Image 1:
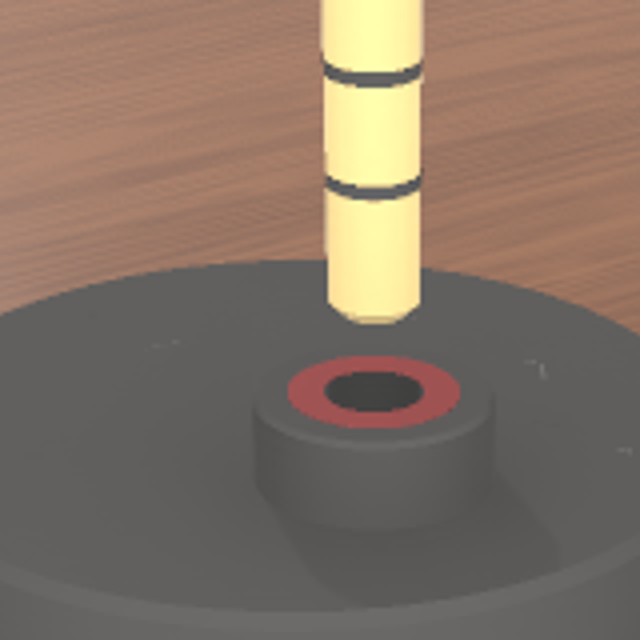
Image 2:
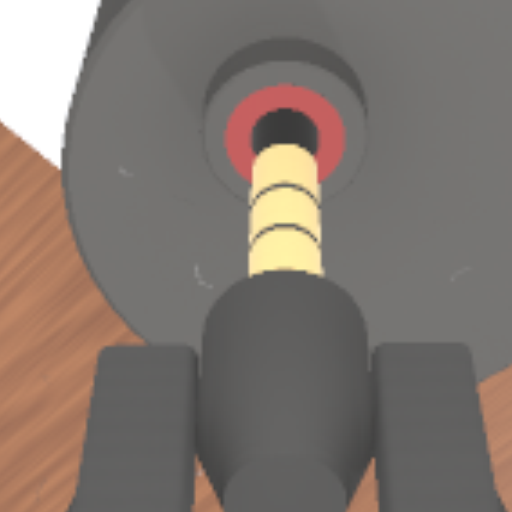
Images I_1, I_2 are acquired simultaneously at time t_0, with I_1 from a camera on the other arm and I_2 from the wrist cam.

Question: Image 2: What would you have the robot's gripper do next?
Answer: It's lined up and straight, so push it straight in.
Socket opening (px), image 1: (374, 391)
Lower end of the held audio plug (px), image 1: (374, 311)
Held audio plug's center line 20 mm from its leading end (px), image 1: (371, 17)
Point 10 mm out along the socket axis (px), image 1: (372, 254)
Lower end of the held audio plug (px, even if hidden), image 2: (284, 168)
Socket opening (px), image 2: (285, 139)
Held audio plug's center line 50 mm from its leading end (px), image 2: (285, 499)
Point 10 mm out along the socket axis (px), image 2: (285, 186)
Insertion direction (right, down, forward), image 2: [0.02, -0.60, 0.80]
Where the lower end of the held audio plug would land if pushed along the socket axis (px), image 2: (284, 142)
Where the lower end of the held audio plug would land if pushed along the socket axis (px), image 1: (375, 390)
